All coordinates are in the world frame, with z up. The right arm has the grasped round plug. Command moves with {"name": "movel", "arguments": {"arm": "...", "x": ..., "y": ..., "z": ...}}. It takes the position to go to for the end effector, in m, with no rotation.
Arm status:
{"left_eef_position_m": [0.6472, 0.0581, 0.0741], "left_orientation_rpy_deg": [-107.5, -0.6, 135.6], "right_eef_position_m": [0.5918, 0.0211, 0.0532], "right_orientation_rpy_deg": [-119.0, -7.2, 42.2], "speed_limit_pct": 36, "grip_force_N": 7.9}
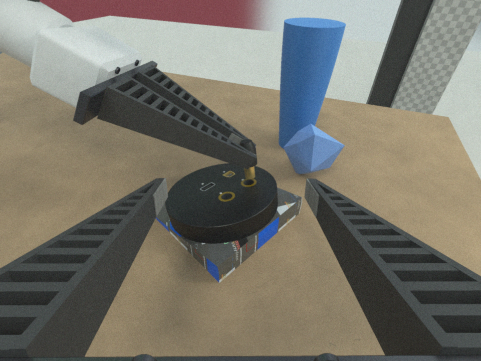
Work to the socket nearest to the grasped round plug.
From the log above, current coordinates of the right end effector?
[0.5918, 0.0211, 0.0532]
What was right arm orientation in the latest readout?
[-119.0, -7.2, 42.2]
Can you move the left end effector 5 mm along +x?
{"name": "movel", "arguments": {"arm": "left", "x": 0.6522, "y": 0.0581, "z": 0.0741}}
